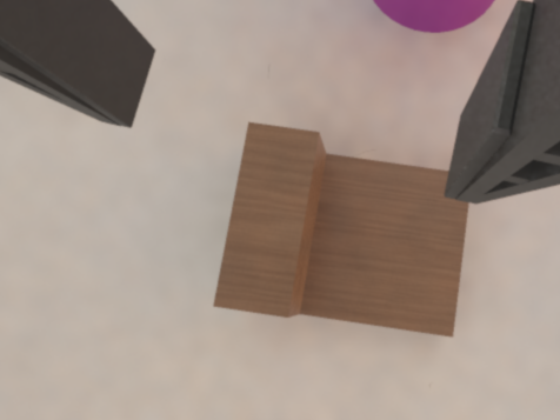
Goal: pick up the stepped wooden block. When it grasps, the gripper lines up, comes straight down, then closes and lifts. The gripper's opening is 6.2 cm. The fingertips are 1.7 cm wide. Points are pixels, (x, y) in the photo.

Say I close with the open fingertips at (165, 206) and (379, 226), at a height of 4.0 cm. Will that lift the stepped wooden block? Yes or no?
No
